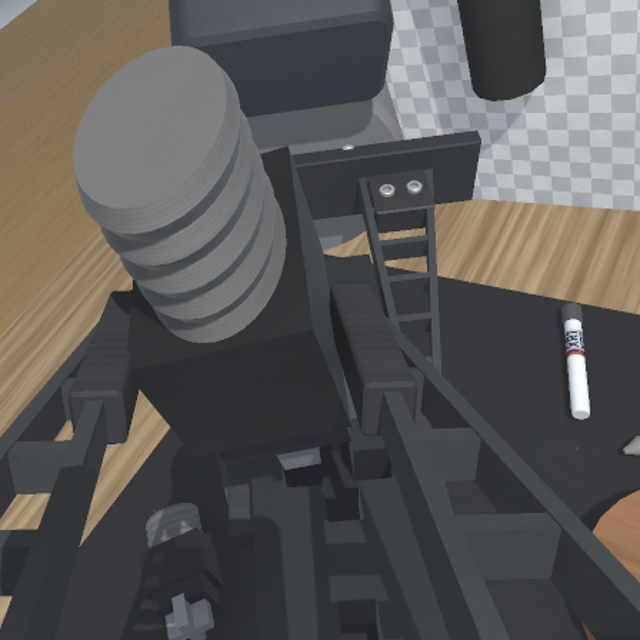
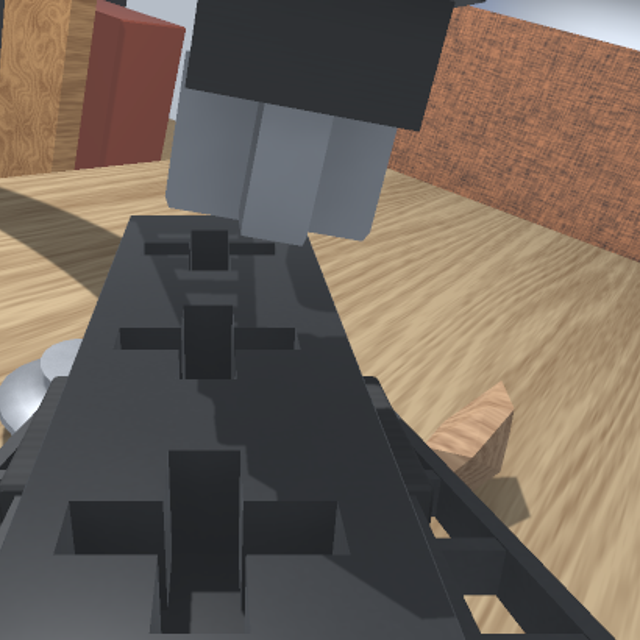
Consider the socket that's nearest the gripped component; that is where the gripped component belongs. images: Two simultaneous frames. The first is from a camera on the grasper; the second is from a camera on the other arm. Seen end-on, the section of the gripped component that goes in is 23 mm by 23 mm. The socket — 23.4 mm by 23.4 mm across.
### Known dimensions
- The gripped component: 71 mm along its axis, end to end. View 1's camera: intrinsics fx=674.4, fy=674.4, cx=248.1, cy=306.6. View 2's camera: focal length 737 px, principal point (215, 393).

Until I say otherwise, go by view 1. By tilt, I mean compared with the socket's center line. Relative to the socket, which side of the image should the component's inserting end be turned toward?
Left
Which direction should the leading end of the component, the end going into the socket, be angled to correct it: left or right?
left
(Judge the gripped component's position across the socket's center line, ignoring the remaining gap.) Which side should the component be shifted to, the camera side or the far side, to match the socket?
The camera side, 2.9 mm.
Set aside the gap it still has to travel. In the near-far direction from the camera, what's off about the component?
It's too far from the camera.
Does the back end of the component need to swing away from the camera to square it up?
Yes
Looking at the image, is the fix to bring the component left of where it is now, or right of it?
The fix is to bring it right.
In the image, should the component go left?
No
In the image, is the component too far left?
Yes
